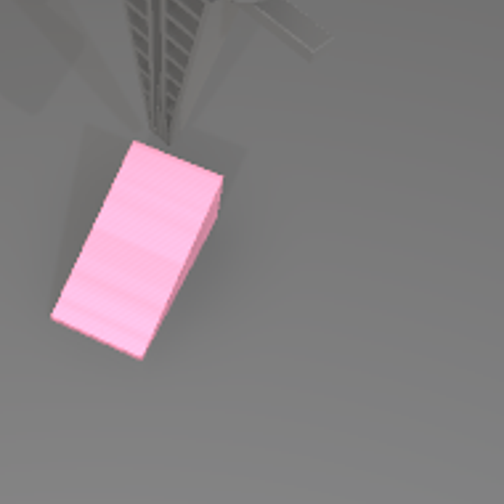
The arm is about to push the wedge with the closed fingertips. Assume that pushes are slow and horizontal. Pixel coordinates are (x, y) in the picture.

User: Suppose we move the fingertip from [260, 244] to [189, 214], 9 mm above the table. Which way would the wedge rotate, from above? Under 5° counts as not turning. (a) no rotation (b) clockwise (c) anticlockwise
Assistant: c

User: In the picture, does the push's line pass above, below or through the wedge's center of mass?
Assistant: Above it

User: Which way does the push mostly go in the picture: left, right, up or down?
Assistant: left
